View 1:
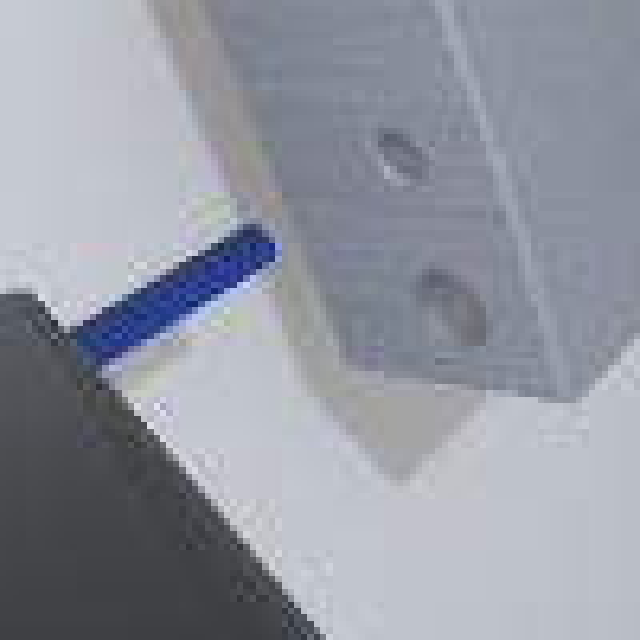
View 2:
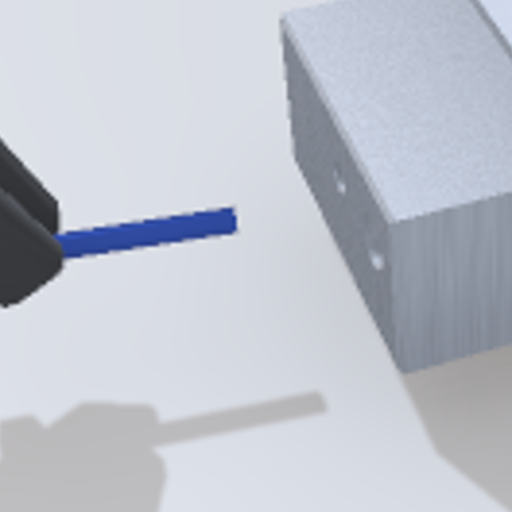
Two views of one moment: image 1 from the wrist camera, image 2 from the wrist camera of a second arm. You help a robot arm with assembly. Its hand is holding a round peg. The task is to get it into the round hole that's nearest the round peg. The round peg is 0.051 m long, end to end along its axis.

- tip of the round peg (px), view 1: (258,244)
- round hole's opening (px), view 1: (399,158)
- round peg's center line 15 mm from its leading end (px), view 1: (149,310)
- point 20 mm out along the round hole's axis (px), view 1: (275,259)
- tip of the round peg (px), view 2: (235,219)
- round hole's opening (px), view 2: (338,176)
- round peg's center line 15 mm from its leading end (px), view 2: (144,233)
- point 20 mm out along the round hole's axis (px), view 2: (222,205)
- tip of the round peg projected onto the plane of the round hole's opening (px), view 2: (339,193)
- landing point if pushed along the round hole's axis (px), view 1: (369,155)

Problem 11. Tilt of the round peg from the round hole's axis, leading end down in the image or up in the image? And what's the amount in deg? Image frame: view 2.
6° down

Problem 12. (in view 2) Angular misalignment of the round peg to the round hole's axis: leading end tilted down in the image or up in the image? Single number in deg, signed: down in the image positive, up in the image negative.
6

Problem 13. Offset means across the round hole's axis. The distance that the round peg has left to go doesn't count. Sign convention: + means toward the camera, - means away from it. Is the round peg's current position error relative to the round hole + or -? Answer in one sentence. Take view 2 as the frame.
The error is -.

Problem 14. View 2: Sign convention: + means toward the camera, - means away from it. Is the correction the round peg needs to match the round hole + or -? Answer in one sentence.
The correction is +.

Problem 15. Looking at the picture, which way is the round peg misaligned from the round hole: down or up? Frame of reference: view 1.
Up

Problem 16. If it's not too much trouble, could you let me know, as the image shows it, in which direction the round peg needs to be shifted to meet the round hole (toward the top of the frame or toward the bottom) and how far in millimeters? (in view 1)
Toward the bottom of the frame, 2.1 mm
